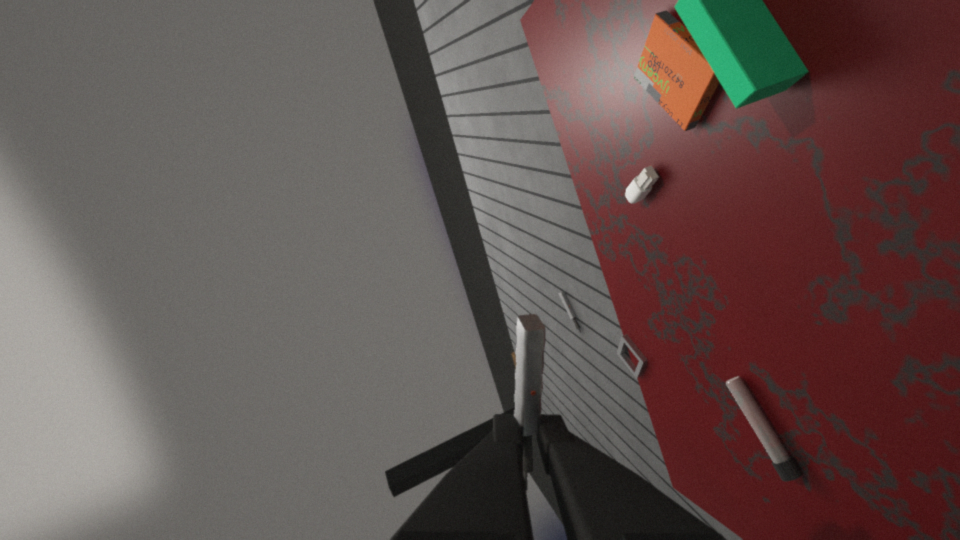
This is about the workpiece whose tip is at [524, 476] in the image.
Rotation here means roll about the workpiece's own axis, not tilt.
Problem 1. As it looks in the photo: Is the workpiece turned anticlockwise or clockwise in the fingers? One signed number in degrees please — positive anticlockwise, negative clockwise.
13

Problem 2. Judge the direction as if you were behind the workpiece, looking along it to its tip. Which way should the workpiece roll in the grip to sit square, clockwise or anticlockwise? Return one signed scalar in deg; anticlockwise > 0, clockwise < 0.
-13

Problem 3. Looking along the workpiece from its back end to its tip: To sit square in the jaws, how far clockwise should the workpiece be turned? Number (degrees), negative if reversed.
13
